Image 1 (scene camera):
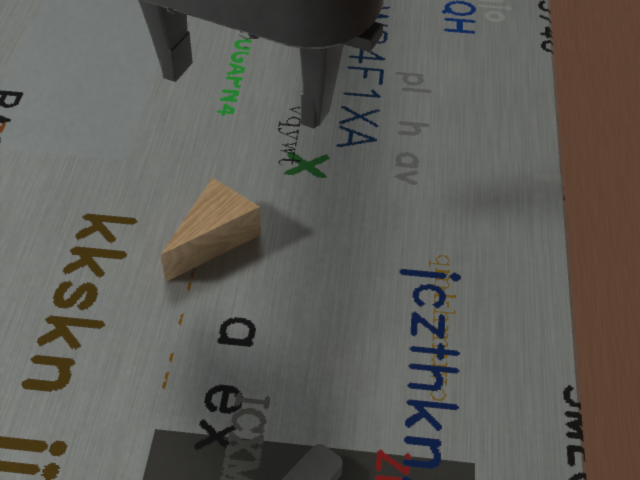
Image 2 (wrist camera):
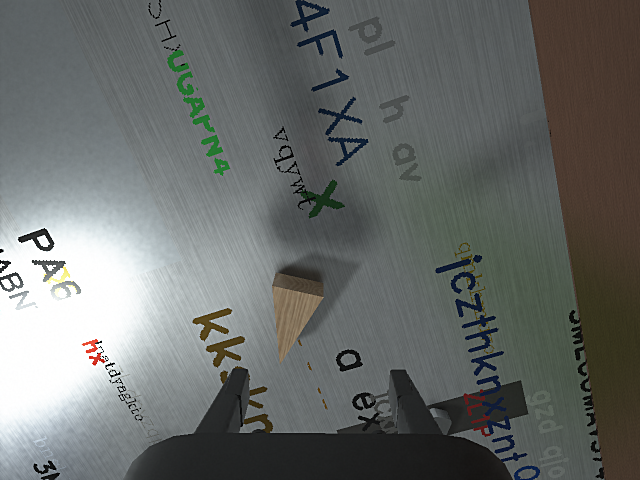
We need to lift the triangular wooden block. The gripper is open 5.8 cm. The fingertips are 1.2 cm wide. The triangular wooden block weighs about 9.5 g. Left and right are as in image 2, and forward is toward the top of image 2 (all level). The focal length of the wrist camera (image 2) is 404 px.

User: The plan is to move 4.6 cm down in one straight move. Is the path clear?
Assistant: Yes
